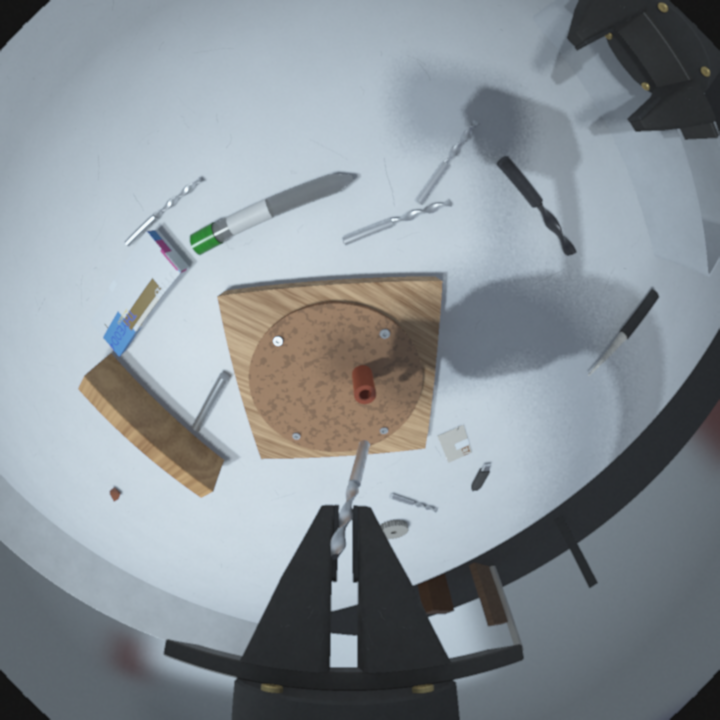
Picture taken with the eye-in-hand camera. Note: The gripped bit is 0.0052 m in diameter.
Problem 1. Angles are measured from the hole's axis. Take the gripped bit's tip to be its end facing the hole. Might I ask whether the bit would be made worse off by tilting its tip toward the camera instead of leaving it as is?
No

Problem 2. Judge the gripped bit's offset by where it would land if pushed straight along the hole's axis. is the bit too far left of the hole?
yes

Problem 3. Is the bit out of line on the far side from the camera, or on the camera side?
On the far side from the camera, 12.5 mm.

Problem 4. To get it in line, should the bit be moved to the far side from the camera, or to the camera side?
To the camera side, 12.5 mm.

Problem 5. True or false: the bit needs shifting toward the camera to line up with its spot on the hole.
True

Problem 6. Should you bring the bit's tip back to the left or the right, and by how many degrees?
The left, 12°

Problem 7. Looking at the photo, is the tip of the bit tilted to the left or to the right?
To the right.

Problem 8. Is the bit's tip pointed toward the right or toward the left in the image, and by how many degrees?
Toward the right, 12°
